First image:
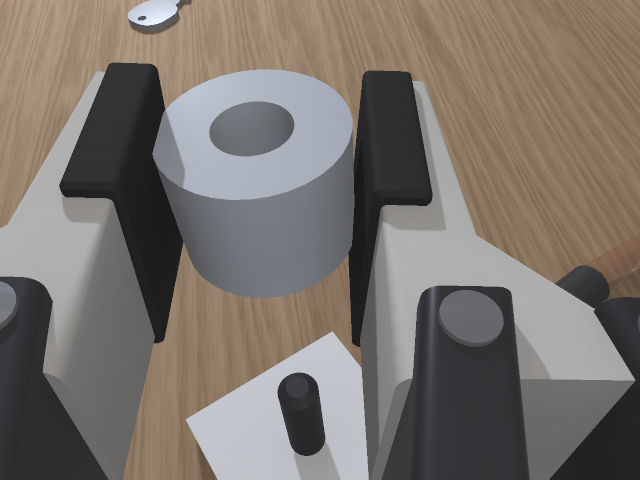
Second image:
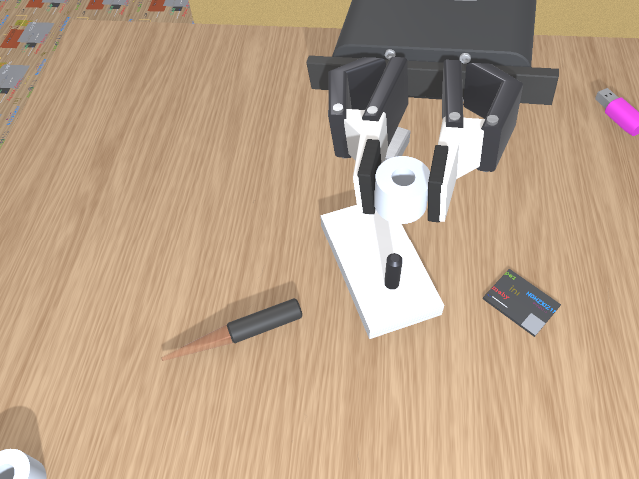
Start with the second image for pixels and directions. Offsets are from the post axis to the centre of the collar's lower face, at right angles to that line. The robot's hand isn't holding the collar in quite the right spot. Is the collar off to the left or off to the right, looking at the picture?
It's off to the left.

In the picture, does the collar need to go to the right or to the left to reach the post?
It needs to go to the right.
